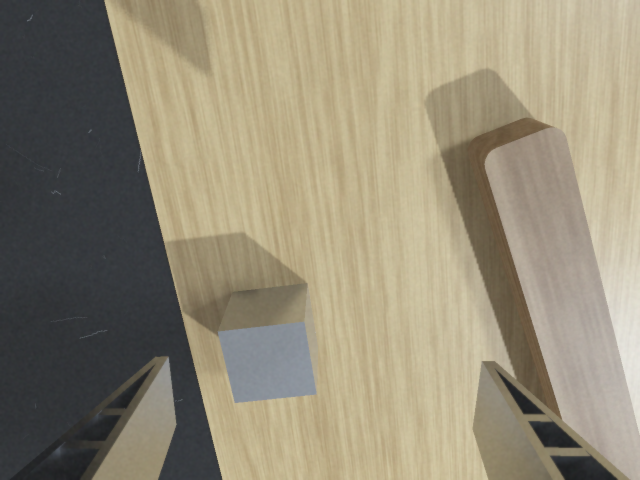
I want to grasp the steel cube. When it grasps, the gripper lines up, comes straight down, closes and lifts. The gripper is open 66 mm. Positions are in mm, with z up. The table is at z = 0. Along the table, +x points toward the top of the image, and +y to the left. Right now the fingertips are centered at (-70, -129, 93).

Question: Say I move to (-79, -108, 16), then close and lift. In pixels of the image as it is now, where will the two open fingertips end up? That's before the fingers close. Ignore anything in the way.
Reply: (176, 278) and (359, 280)

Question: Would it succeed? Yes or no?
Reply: No
